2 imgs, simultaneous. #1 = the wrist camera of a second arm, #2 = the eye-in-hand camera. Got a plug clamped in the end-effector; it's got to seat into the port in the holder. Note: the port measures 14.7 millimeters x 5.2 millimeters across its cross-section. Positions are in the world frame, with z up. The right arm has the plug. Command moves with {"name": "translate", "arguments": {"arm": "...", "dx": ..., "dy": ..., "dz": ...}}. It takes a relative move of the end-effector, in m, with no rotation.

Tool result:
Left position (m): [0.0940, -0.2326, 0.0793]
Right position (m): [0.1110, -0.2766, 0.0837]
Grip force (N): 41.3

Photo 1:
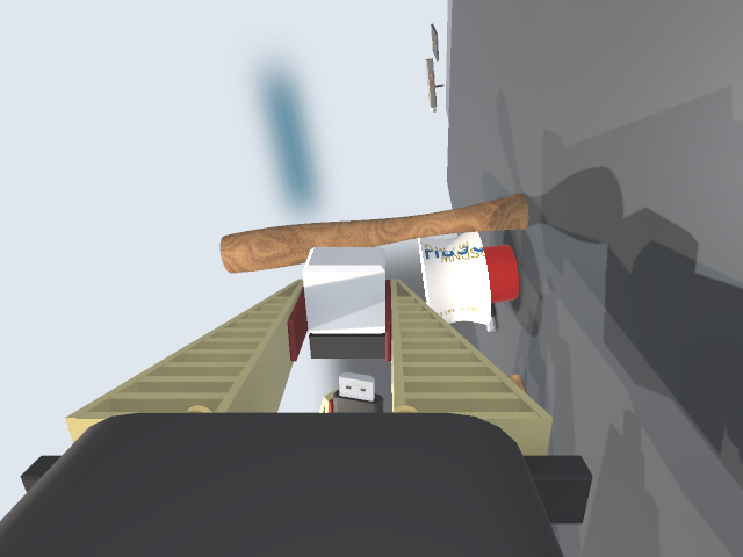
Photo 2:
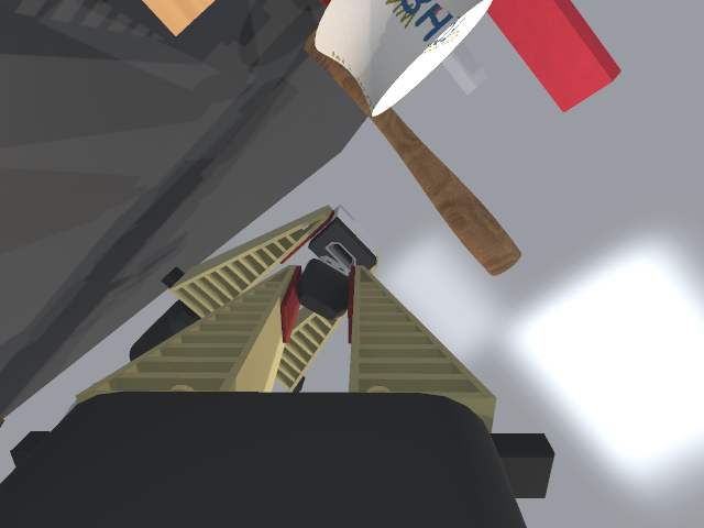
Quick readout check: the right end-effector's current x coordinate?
0.1110 m
